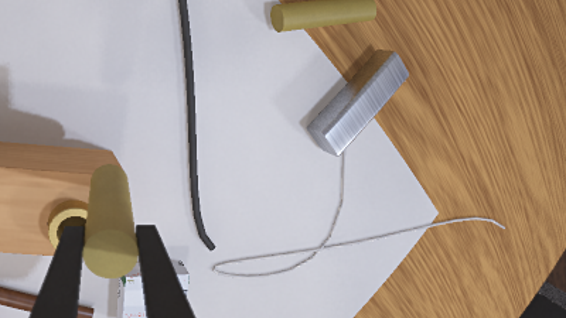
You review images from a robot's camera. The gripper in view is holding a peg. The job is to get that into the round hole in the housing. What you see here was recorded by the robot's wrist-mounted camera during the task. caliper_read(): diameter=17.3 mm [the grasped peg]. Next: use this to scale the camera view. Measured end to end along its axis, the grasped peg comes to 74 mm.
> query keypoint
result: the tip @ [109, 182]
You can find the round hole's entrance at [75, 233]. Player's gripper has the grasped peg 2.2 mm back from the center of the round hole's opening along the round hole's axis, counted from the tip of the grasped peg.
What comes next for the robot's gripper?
Tilt the peg's back end 7° right, pivoting on its tip. Shift the peg 22 mm left and 21 mm away from the camera. Then guide it straight in.
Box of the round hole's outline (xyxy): [56, 216, 93, 249]
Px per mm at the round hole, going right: 2.1
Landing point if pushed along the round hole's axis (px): [108, 180]
